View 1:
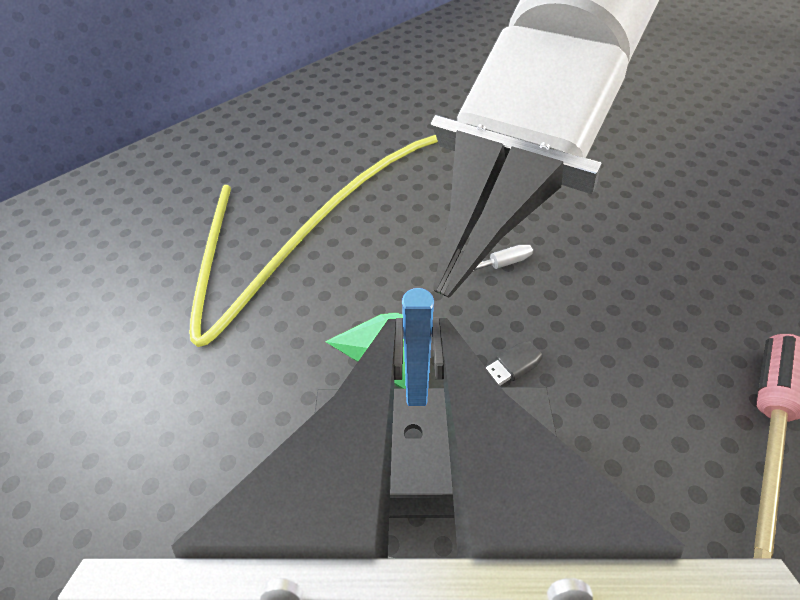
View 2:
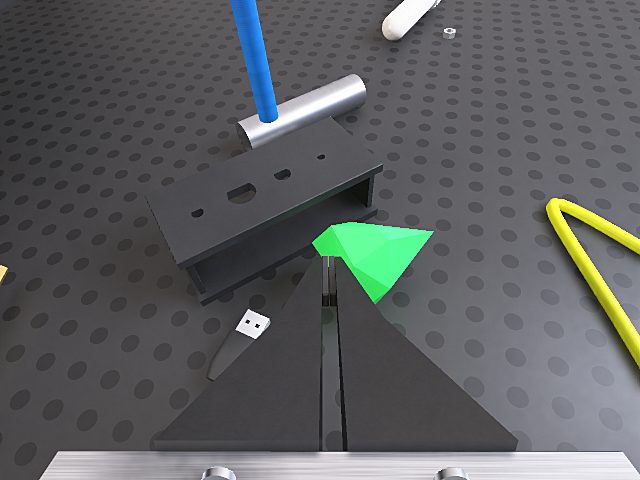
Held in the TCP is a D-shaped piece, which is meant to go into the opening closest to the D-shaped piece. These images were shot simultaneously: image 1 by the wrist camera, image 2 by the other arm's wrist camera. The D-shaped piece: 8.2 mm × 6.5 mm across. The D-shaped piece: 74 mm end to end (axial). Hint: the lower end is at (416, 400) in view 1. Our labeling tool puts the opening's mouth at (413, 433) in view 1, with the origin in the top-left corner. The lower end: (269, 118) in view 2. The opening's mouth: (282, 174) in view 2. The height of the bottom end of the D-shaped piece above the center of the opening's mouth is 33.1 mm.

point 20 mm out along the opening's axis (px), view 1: (412, 414)
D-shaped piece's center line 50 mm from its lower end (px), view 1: (417, 342)
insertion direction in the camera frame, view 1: [0.04, 0.61, 0.79]
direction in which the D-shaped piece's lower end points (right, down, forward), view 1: [0.03, 0.53, 0.85]
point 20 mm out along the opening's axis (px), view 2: (277, 141)
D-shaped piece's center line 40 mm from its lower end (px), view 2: (246, 15)
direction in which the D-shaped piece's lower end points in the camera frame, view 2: [0.11, 0.65, 0.75]
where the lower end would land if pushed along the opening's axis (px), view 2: (278, 175)
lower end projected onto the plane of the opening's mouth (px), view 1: (417, 433)
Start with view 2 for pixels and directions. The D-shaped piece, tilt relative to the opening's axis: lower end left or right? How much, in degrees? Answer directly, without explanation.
right, 3 deg
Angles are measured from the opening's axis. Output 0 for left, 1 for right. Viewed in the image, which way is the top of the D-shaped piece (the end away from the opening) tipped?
0
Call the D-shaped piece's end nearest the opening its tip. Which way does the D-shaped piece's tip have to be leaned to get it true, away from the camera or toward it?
Away
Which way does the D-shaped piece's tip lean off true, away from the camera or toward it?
Toward
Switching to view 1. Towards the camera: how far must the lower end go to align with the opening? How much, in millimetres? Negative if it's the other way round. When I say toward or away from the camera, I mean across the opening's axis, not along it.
0
